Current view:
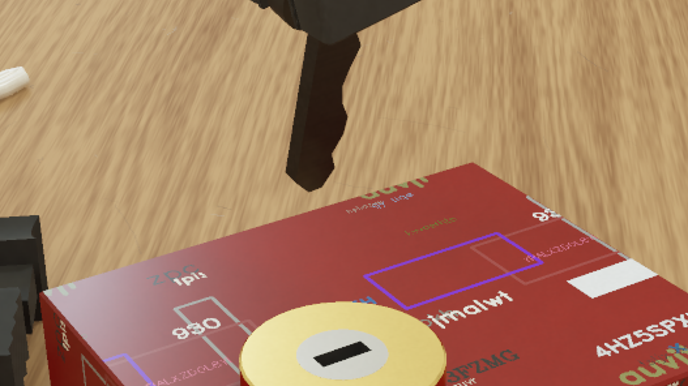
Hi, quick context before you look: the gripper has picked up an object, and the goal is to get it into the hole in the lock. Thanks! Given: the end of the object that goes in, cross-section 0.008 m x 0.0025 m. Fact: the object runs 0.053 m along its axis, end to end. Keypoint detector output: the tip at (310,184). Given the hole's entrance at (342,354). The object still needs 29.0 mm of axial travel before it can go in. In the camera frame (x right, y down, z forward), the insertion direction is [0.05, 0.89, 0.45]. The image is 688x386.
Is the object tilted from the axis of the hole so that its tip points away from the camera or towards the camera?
Away
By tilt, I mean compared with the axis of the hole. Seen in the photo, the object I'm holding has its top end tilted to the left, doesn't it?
No
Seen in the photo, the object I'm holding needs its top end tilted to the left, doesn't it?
Yes
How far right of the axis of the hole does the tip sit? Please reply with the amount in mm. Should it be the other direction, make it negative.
-4.0
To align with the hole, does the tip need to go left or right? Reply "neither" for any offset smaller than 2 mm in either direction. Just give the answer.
Right
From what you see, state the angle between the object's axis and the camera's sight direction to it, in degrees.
49
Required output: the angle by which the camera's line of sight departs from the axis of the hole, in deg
57
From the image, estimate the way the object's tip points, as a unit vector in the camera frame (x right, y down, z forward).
[-0.09, 0.74, 0.67]
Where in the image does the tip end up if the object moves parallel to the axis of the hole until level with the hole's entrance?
(315,354)
